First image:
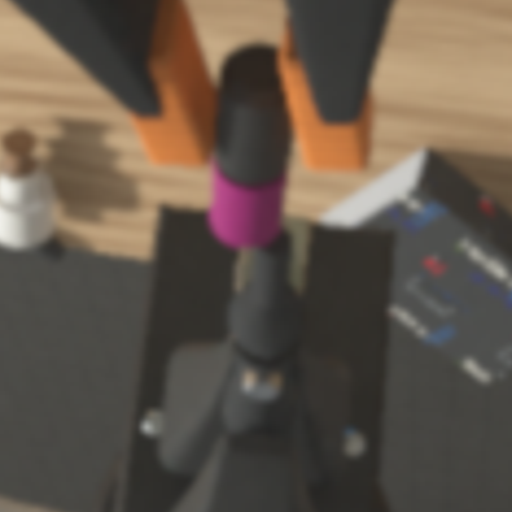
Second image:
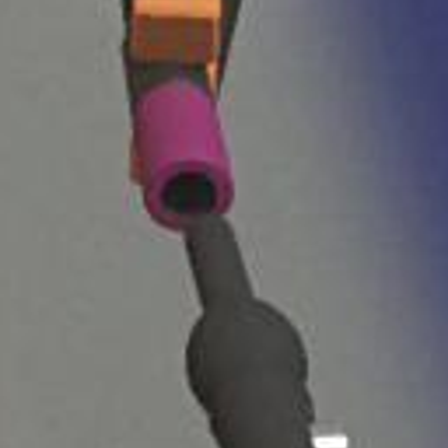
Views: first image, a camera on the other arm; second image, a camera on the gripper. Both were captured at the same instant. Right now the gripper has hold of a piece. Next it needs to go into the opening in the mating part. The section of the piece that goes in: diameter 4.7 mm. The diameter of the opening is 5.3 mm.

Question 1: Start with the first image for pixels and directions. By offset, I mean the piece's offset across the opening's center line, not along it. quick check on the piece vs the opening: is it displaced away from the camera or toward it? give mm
toward the camera, 1.7 mm
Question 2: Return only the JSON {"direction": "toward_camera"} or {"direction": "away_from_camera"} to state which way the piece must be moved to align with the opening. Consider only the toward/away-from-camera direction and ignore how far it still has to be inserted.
{"direction": "away_from_camera"}
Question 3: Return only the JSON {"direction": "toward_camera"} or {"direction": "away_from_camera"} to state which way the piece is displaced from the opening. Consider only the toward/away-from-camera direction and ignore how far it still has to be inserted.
{"direction": "toward_camera"}
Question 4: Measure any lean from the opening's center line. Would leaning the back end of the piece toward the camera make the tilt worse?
Yes
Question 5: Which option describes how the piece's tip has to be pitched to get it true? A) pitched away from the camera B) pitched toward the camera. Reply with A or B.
B
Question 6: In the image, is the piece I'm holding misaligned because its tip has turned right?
No
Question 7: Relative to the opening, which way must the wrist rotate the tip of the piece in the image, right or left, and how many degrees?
Right, 2 degrees
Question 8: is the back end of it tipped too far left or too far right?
right
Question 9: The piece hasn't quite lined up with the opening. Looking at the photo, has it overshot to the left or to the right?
It has overshot to the right.
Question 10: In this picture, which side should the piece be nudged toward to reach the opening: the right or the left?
It should be nudged toward the left.
